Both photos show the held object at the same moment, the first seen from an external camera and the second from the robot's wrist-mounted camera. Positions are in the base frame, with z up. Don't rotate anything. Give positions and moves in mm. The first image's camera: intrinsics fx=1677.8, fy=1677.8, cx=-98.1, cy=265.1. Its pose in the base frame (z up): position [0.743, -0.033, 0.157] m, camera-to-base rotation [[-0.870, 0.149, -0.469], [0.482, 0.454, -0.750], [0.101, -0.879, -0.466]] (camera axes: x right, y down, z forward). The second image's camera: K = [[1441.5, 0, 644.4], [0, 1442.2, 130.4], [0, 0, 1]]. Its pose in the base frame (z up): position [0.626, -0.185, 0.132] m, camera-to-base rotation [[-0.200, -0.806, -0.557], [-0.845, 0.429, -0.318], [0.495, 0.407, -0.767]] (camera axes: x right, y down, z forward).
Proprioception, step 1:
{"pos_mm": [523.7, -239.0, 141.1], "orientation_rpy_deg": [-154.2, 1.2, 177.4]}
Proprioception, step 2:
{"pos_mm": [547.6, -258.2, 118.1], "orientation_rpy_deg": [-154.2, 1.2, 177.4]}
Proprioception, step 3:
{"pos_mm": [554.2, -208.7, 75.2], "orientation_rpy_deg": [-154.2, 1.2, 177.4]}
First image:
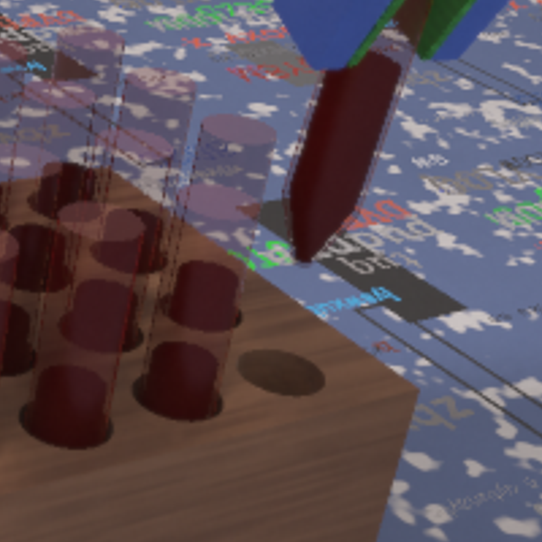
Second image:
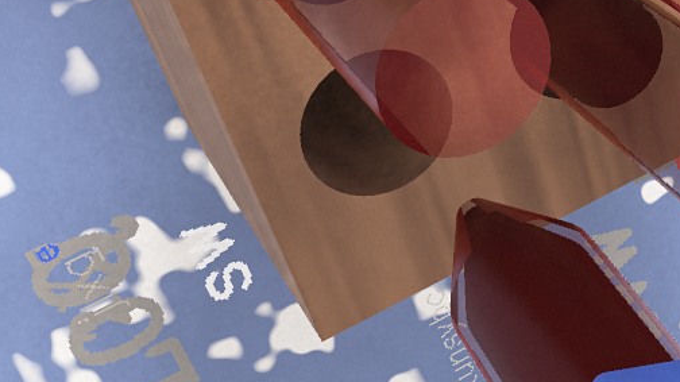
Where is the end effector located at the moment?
[554.2, -208.7, 75.2]
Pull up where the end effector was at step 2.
[547.6, -258.2, 118.1]
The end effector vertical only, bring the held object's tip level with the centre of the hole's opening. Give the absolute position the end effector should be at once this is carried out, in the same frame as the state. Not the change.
[554.2, -208.7, 54.5]
